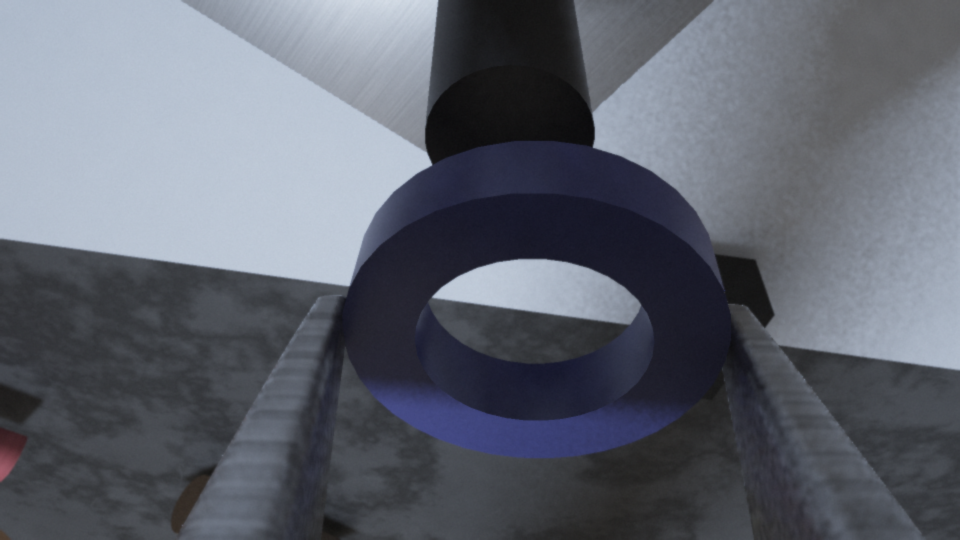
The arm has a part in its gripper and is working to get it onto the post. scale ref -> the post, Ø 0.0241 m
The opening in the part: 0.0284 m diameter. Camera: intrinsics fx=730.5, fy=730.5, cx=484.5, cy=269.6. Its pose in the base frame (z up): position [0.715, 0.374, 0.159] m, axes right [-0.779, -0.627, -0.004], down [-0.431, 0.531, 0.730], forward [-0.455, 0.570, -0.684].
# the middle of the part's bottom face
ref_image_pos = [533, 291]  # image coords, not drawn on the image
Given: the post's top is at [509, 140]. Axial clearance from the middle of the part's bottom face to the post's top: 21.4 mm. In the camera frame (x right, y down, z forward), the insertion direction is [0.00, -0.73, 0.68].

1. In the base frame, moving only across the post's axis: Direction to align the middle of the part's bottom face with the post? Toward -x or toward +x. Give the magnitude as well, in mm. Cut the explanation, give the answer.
+x, 7.3 mm
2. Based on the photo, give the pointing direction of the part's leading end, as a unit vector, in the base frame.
[-0.09, 0.03, -0.99]
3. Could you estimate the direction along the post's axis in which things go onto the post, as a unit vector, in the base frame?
[0.00, 0.00, -1.00]
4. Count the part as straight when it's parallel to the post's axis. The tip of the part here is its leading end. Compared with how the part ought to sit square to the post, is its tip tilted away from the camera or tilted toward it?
Away from the camera
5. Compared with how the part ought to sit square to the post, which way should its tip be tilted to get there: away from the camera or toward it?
Toward it
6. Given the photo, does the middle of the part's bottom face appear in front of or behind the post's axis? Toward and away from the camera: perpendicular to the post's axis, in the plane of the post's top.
Behind
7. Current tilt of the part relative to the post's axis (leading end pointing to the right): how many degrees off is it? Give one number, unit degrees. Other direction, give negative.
+3
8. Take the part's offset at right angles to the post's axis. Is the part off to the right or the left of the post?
It's off to the right.
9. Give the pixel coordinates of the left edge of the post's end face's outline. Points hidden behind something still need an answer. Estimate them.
[425, 145]
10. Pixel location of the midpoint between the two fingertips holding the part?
[533, 309]
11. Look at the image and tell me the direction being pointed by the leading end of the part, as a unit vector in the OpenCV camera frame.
[0.06, -0.67, 0.74]
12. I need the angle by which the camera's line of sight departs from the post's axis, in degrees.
37°
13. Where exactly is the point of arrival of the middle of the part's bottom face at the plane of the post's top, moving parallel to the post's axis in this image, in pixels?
[527, 183]
